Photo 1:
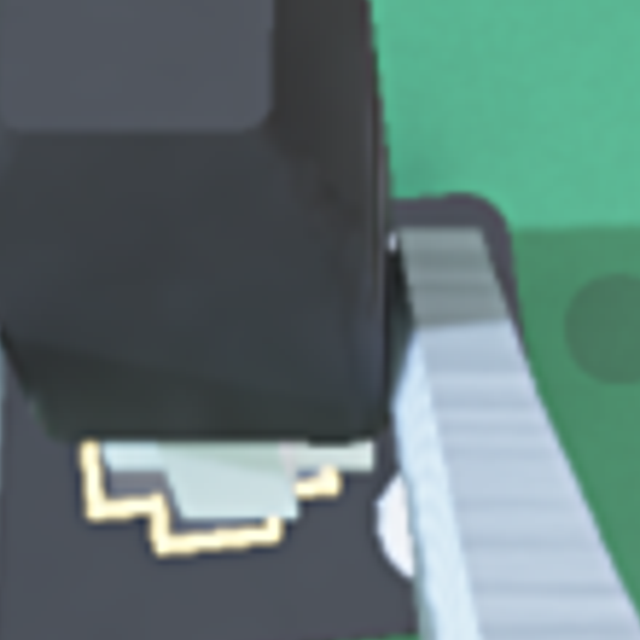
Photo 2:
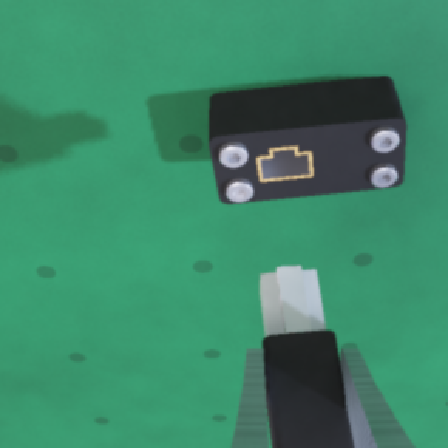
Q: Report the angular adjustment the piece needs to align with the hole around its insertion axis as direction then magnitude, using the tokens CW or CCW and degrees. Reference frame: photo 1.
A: CCW 7
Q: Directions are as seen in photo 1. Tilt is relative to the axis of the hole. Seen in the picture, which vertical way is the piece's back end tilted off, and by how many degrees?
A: Up, 10°
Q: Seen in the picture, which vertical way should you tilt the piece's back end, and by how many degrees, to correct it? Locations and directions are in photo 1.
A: Down, 10°
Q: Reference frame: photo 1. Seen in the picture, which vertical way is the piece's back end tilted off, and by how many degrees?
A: Up, 10°
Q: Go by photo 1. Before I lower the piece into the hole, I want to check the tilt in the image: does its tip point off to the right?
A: Yes
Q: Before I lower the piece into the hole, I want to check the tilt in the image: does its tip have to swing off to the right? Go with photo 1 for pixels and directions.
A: No
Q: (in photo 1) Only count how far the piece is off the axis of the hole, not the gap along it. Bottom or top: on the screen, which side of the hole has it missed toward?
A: bottom
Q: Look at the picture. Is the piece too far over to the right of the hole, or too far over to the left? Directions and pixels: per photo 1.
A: right
